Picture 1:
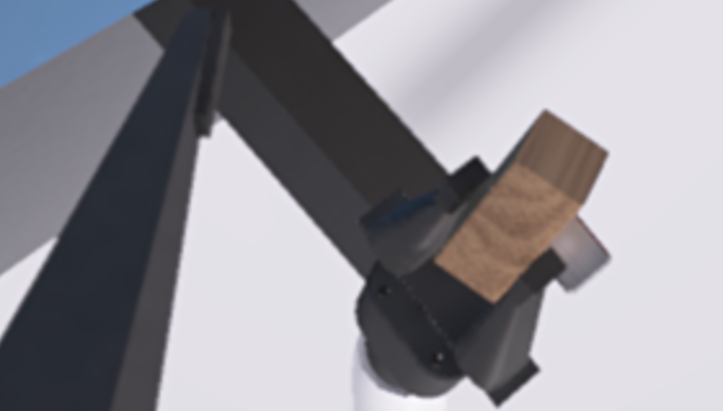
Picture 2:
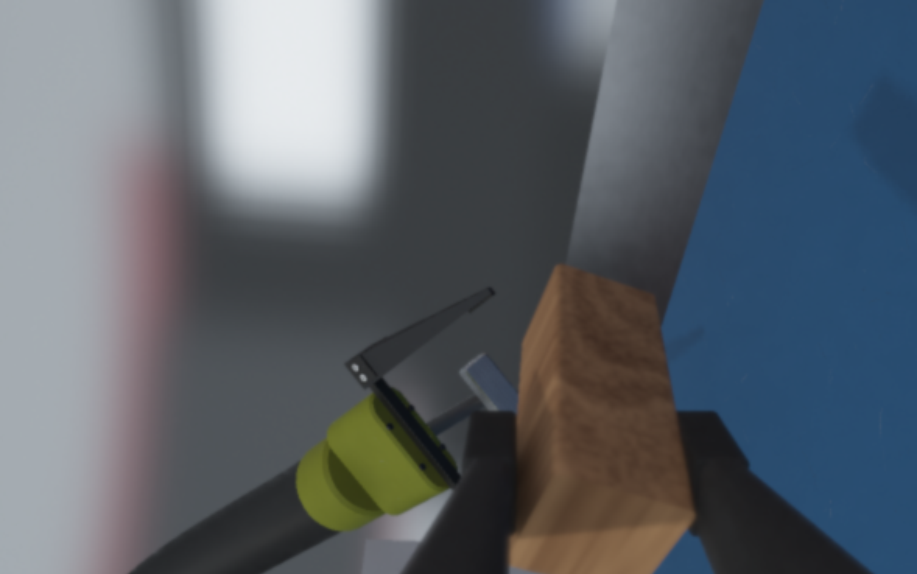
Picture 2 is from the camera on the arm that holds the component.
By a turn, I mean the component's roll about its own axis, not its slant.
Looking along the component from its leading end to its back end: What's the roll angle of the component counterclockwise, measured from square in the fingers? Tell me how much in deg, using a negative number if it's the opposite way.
19
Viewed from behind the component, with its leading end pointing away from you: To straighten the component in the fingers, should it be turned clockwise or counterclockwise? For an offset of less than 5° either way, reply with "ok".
counterclockwise
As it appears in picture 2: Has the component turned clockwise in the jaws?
yes
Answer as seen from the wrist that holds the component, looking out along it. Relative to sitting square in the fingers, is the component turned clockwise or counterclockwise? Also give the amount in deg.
clockwise, 19°
